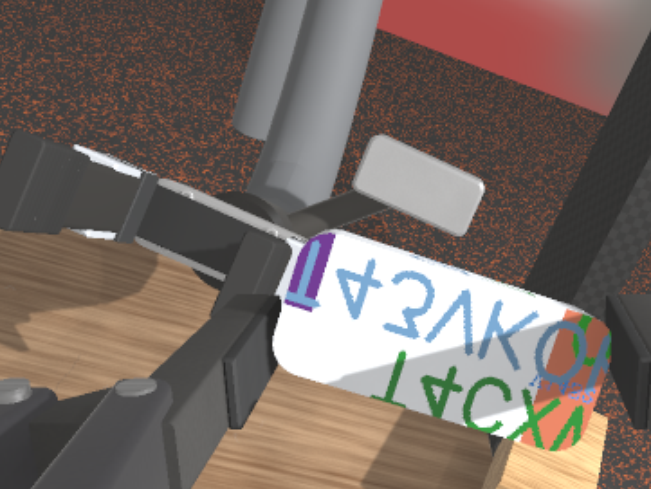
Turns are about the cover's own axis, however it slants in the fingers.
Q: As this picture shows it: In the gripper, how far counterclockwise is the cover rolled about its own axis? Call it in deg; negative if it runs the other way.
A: -19
